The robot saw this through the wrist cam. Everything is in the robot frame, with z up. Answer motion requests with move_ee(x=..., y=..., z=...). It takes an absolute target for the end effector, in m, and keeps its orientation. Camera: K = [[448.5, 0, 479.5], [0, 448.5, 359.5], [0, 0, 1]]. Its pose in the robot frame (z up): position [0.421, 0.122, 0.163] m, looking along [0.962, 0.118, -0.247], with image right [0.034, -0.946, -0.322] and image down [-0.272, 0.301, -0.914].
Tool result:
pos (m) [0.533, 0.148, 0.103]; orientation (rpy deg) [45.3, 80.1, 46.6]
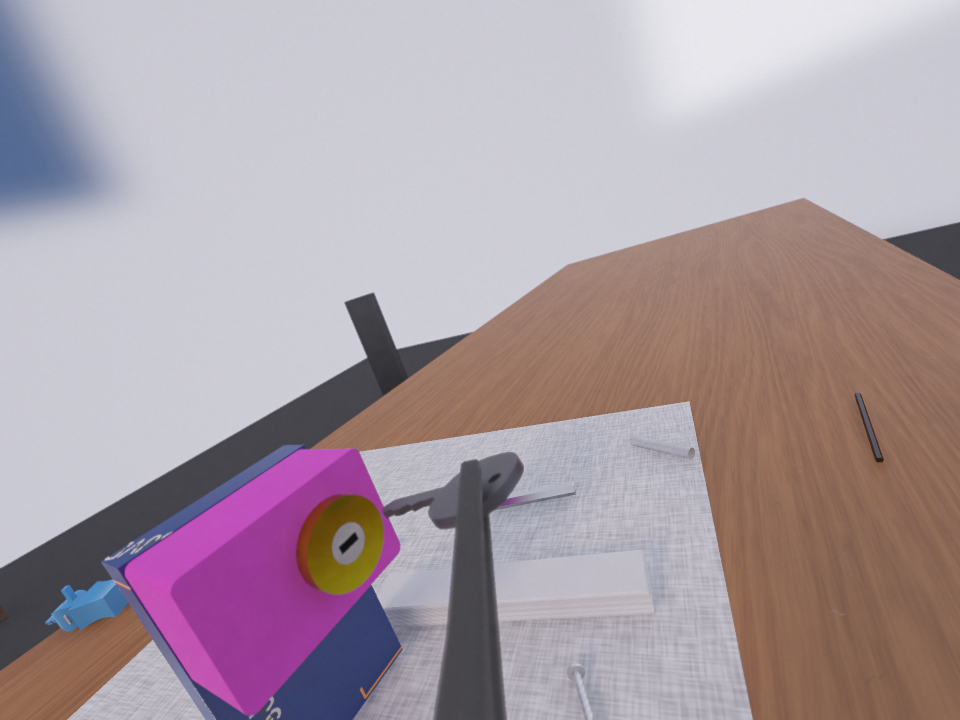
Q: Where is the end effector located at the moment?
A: [0.533, 0.148, 0.103]
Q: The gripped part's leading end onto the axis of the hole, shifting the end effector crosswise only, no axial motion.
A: move_ee(x=0.524, y=0.153, z=0.097)
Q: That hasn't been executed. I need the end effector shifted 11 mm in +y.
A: move_ee(x=0.533, y=0.159, z=0.103)
